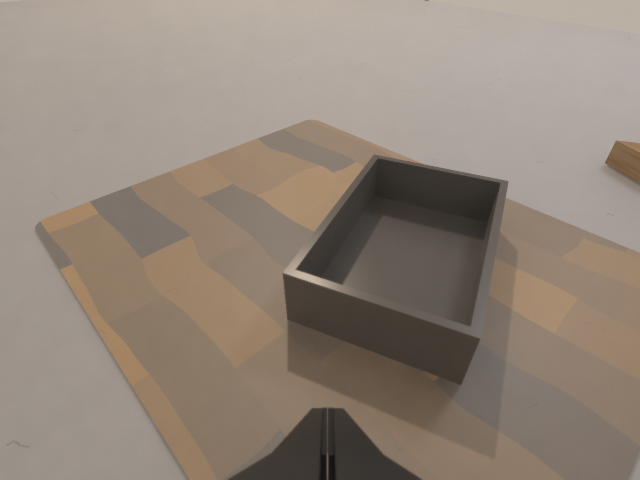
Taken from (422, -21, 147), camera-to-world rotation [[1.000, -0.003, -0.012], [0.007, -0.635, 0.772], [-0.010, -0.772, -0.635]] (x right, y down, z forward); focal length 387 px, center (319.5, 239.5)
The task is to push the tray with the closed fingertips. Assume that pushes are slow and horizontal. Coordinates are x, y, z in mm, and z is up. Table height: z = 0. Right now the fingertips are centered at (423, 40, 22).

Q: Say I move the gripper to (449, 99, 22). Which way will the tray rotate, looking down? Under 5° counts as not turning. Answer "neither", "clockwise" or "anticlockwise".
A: neither

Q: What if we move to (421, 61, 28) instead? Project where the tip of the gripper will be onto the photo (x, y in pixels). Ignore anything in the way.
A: (321, 350)
